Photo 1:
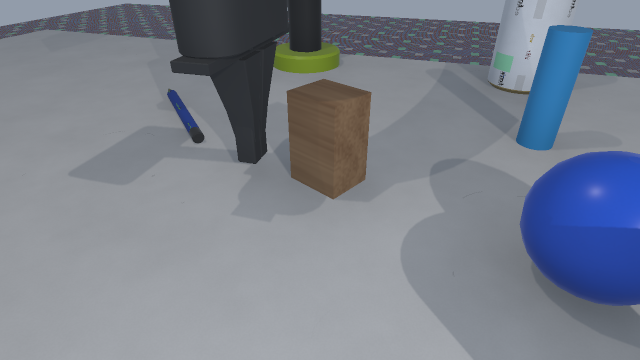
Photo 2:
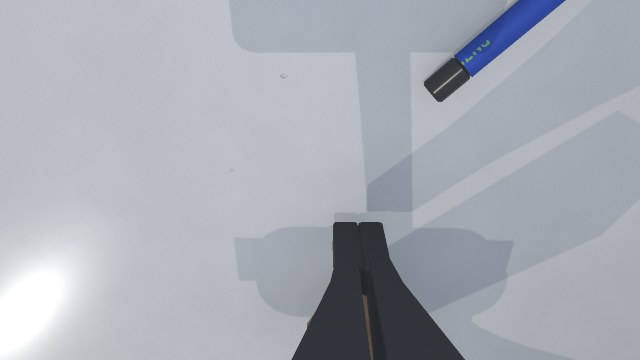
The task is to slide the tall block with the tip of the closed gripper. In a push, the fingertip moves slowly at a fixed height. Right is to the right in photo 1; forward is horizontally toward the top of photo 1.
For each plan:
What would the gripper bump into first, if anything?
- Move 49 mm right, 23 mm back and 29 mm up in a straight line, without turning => The tall block
